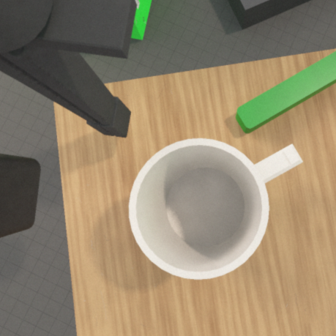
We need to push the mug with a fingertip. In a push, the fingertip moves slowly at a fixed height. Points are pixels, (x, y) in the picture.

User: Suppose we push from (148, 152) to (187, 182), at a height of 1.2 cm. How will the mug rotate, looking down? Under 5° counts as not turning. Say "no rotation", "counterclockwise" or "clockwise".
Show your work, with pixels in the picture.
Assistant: In the picture, it goes mostly right.
The center of mass is at (211, 202).
The push's line passes through the center of mass.
Pushing right, through the center of mass, slides it with almost no turn.
Answer: no rotation
